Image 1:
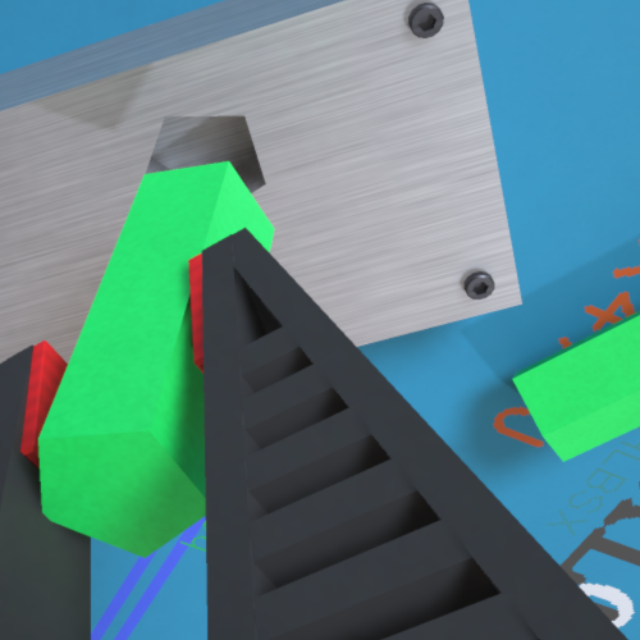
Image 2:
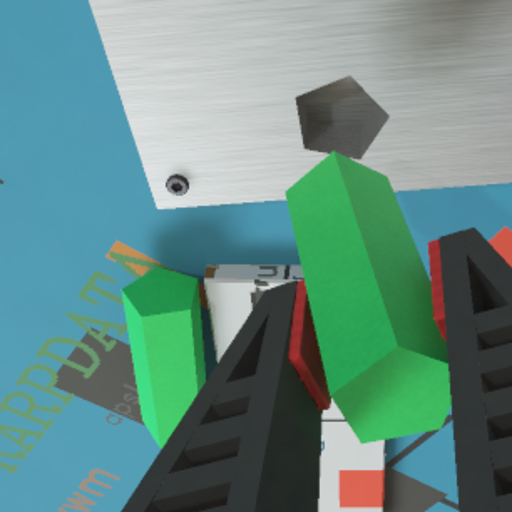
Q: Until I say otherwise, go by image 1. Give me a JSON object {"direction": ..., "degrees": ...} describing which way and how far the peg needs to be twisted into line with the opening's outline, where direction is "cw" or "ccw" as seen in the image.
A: {"direction": "cw", "degrees": 15.3}
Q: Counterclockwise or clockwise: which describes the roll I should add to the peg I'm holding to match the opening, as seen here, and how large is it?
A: Clockwise, 15.3°.
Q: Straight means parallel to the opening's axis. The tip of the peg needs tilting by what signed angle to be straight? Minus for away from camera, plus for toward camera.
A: -3.7°
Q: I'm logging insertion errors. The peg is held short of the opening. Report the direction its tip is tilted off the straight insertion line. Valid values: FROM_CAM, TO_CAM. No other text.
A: TO_CAM
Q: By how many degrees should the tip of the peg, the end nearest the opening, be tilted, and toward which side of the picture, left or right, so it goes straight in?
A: 11.1° to the left
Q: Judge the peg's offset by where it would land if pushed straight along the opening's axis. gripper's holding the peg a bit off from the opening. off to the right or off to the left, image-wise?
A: to the left
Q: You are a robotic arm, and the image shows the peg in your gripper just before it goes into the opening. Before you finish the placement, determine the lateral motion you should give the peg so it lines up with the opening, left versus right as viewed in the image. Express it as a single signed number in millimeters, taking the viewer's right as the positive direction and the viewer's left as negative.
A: +1 mm
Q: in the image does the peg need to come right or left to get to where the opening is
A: right
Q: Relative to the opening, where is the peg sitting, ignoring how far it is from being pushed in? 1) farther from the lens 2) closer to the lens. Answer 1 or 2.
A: 2
